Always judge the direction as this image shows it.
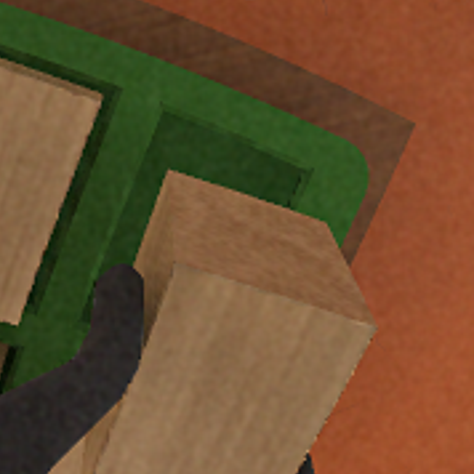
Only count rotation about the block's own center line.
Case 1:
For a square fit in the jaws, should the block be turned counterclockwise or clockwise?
clockwise
